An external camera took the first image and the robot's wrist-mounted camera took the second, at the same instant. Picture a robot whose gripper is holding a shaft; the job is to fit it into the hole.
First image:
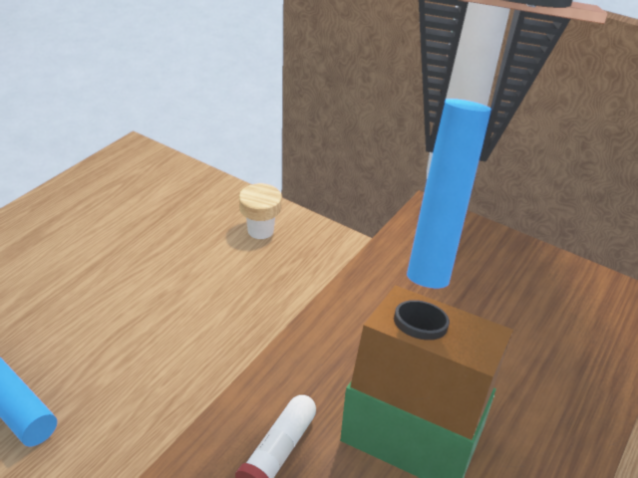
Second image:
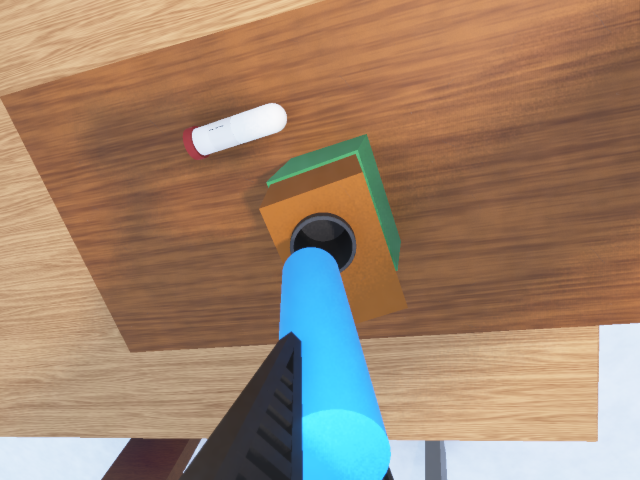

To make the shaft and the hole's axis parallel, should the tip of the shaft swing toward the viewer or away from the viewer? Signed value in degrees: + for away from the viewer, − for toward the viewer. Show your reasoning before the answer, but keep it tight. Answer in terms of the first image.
If it were straight, the shaft would be seen about 60° from end-on
It's seen about 66° from end-on
Its back end leans 66 - 60 = 6° away from the viewer, so its tip points toward the viewer
=> 6
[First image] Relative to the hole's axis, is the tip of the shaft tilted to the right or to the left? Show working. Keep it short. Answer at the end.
Tip at (427, 278)
50 mm back along its center line: (443, 208)
If it were straight, that would be at (445, 211)
The difference has a component of 2.1 px to the left
At about 1.6 px/mm, that's 2.1 / 1.6 = 1.3 mm
Its back end leans asin(1.3 / 50) = 1° that way, so its tip points to the right
=> right
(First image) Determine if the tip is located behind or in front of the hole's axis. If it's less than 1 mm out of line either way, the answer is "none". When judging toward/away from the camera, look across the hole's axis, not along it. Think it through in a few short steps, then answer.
The first image: tip at (427, 278), hole at (422, 315)
The second image: tip at (310, 274), hole at (323, 247)
Let g be the gap along the axis, d the offset away from the first image's camera, and s the offset to the right in the first image
s ≈ -2.8 mm
In the first image it looks 25.0 mm out along the axis: 0.84 g + 0.55 d = 25.0
In the second image it looks -6.2 mm across the axis (right is positive): 0.86 d + 0.51 s = -6.2
Solving: g = 33.4 mm, d = -5.5 mm
=> in front
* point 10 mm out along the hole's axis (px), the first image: (425, 303)
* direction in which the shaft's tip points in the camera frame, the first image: [-0.15, 0.91, 0.39]
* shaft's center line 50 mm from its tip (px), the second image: (316, 322)
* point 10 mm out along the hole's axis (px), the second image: (323, 254)
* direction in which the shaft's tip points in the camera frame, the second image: [-0.08, -0.30, 0.95]
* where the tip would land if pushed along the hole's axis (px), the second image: (312, 248)
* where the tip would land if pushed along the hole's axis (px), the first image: (417, 318)
